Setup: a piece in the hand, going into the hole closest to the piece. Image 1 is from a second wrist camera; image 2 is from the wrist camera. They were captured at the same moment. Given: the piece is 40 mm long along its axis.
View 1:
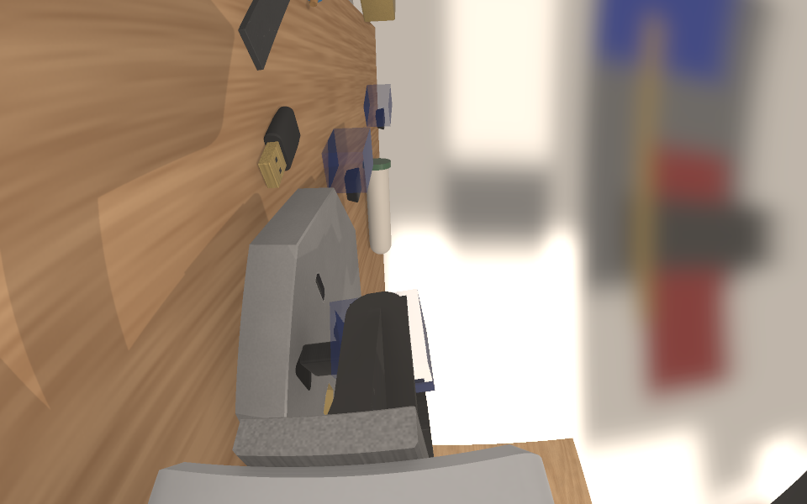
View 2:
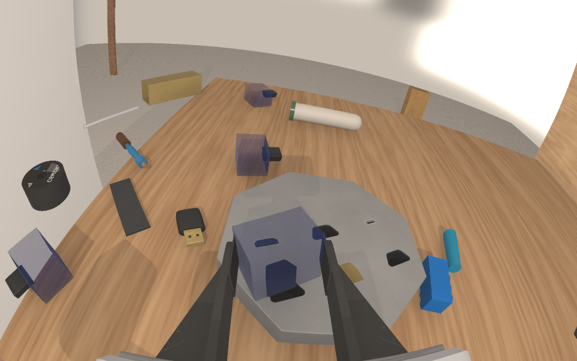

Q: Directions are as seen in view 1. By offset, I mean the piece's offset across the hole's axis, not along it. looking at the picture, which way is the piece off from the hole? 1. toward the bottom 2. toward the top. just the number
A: 2

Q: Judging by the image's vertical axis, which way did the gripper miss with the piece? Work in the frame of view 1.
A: Up

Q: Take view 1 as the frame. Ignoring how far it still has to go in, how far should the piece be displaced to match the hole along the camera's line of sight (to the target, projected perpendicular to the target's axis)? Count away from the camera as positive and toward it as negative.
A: +2.4 mm

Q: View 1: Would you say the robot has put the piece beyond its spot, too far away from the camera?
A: No

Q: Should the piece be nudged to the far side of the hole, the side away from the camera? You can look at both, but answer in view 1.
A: Yes

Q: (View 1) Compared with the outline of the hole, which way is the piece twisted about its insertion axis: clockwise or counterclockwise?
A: It's twisted counterclockwise.

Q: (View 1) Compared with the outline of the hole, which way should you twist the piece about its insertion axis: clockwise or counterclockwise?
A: Twist it clockwise.

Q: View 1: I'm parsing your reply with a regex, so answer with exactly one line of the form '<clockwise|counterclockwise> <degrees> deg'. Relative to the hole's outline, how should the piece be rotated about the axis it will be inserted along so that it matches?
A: clockwise 5 deg

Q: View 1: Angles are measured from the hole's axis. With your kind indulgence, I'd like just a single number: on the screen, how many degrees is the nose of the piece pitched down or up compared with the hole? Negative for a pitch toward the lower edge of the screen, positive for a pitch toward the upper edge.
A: -10°

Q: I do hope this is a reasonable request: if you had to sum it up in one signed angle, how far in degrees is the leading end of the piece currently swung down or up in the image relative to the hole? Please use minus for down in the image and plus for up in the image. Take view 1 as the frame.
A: -10°
